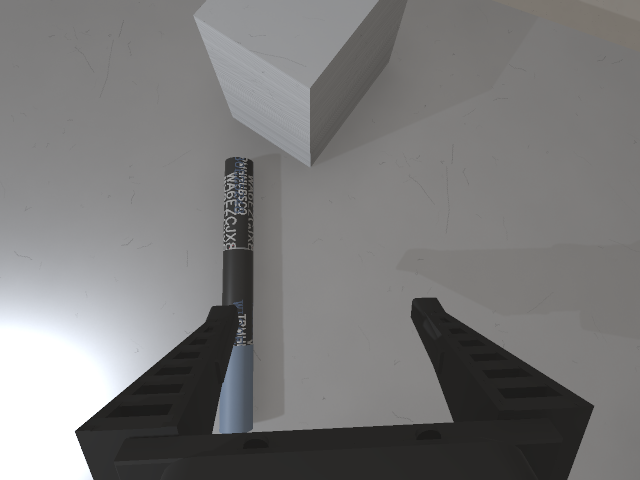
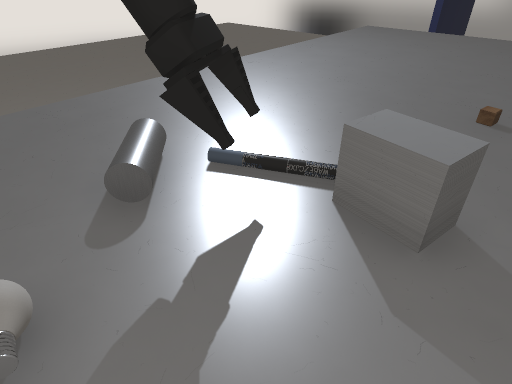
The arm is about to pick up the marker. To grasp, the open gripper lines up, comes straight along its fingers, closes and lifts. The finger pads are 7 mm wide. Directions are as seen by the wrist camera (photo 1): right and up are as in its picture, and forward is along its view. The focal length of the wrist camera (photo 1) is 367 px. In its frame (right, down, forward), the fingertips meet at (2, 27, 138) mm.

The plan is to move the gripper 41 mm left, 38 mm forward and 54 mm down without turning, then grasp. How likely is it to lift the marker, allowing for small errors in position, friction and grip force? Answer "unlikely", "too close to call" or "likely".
too close to call

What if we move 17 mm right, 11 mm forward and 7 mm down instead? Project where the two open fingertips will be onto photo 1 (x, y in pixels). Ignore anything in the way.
(287, 326) and (447, 320)

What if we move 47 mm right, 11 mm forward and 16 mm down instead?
(362, 349) and (520, 342)

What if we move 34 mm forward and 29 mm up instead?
(254, 238) and (392, 233)

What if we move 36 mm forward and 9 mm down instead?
(255, 319) and (392, 313)
